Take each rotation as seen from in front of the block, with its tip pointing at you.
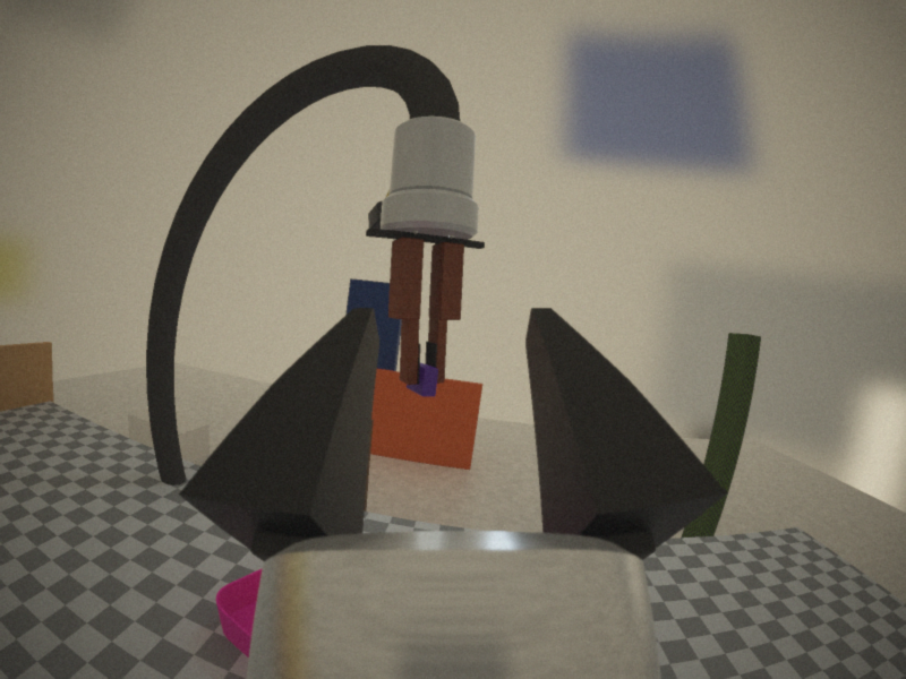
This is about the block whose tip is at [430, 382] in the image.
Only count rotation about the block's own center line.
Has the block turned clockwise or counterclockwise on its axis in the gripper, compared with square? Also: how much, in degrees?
clockwise, 5°
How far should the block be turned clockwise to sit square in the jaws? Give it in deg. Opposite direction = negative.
-5
